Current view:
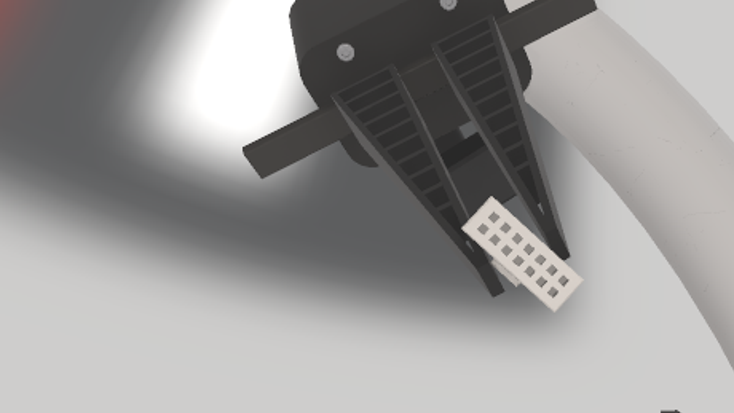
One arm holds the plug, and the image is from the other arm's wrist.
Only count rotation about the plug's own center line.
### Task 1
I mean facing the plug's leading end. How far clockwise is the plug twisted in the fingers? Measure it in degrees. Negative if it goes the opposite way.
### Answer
-19.9

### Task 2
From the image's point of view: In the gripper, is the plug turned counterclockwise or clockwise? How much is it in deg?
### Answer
Counterclockwise, 19.9°

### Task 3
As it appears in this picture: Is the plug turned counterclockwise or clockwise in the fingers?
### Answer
Counterclockwise

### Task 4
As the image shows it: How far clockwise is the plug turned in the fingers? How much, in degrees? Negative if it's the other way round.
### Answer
-19.9
